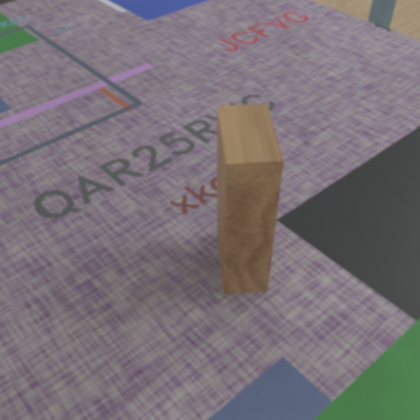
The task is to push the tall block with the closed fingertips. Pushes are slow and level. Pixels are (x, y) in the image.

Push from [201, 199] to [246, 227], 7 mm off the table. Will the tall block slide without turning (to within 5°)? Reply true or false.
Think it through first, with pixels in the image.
In the image, it goes mostly right.
The center of mass is at [244, 204]. Projected to the push's height, it's at [241, 250].
The push's line passes above the center of mass.
Pushing right, above the center of mass, turns it clockwise.
Answer: false
